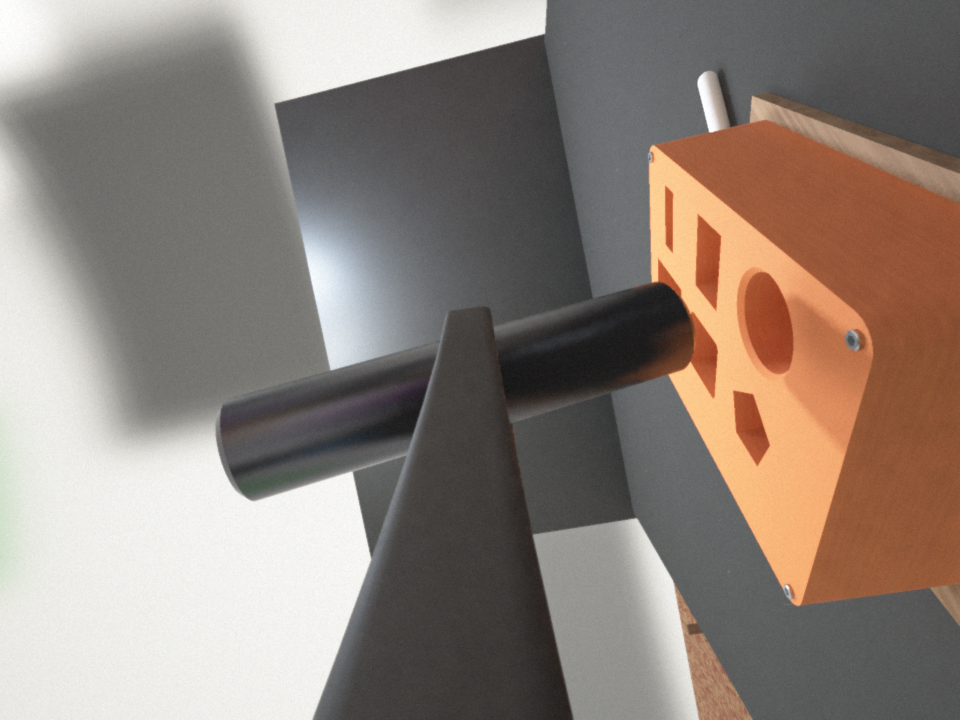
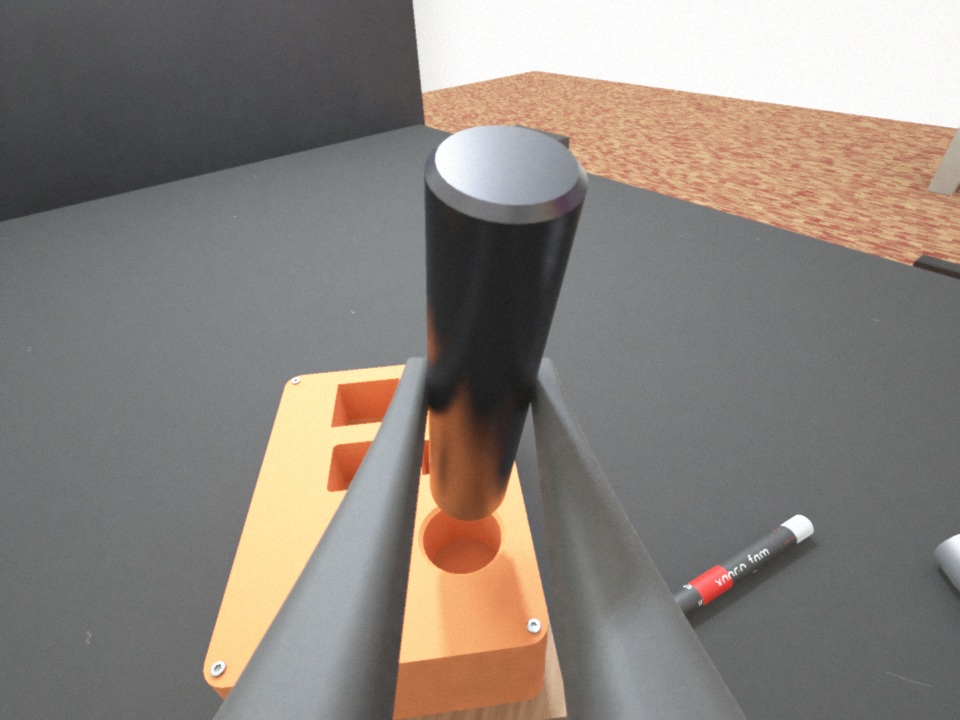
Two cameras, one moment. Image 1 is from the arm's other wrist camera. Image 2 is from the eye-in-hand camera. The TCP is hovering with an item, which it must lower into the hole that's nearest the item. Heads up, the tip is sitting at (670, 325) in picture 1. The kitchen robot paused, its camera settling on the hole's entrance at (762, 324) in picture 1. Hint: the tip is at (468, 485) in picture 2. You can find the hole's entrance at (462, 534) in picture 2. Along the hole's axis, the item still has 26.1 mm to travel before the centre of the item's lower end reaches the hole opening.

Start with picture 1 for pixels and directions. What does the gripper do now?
Swing the item's back end 5° up in the image and 15° away from the camera, pivoting on its tip. Move the item 5.0 mm down in the image. Then slide it straight in.
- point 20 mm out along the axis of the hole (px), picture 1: (694, 337)
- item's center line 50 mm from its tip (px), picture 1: (516, 369)
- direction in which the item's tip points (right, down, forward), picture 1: [0.95, -0.27, 0.15]
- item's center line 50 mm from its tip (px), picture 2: (477, 412)
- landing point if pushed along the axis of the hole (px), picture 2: (471, 527)
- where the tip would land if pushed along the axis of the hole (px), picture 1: (759, 308)
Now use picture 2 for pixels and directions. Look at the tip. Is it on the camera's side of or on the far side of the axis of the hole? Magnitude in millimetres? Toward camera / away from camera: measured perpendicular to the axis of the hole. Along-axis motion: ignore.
far side, 2.8 mm
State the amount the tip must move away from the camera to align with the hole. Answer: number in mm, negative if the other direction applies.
-2.8
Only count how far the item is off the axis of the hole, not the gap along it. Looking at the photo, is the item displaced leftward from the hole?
No
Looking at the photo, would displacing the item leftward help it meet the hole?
Yes
